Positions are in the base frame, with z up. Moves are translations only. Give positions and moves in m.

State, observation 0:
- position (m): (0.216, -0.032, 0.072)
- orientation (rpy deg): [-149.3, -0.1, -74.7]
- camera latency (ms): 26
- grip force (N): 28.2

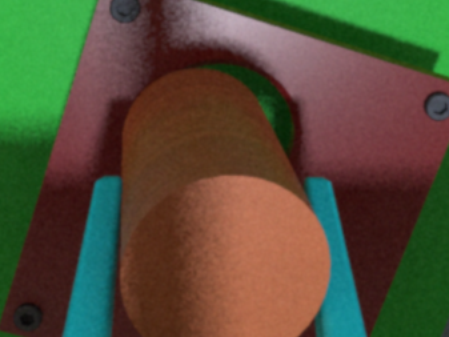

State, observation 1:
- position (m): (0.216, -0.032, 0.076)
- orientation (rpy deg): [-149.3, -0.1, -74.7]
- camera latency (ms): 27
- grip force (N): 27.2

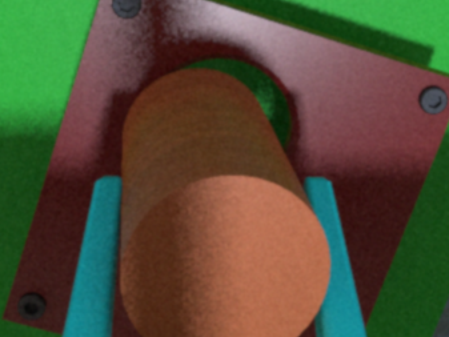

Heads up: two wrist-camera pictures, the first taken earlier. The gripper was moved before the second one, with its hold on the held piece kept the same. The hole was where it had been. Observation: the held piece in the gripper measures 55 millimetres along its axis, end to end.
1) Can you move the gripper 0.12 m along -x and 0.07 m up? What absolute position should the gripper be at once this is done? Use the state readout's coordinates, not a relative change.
(0.096, -0.032, 0.146)
